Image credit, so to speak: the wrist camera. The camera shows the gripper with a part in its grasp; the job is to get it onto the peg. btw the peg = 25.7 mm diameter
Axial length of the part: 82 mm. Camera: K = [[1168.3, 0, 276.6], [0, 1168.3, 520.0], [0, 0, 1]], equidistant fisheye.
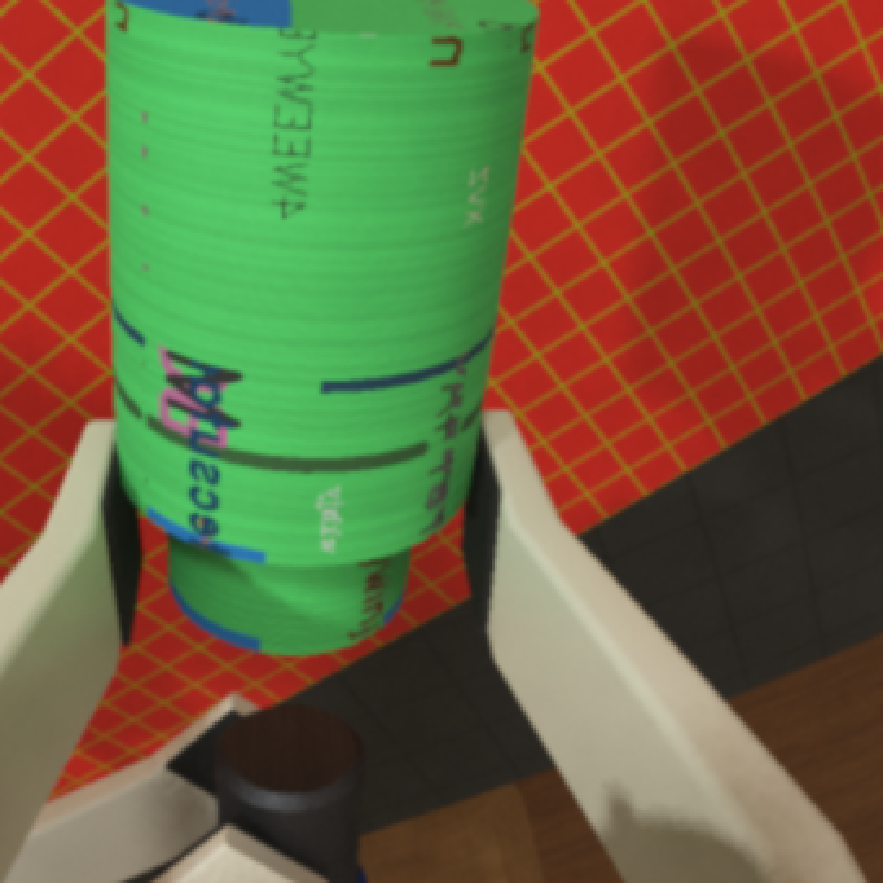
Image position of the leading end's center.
(287, 575)
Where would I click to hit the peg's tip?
(290, 747)
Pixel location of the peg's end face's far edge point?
(290, 704)
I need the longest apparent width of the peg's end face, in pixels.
128 px
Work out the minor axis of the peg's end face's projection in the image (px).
90 px
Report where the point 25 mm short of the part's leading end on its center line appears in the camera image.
(296, 427)
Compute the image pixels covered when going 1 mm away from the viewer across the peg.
4.2
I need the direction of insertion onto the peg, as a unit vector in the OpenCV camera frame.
[0.00, 0.83, 0.55]
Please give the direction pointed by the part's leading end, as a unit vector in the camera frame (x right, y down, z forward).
[-0.04, 0.80, 0.60]
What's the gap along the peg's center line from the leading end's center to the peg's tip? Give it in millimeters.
39.9 mm
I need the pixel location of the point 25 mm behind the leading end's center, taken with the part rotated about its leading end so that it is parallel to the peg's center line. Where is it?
(287, 422)
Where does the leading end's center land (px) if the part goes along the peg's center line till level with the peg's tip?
(286, 769)
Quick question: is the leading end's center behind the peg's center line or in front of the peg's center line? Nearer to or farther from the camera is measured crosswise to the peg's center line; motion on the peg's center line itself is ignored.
in front
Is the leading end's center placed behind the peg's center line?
no
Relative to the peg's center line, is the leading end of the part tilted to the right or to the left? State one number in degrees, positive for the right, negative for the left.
-3
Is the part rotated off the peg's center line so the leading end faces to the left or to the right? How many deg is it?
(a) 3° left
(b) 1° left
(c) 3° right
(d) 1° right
a
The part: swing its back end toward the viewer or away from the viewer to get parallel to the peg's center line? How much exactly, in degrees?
away, 3°
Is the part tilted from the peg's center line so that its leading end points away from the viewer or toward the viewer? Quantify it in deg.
away, 3°
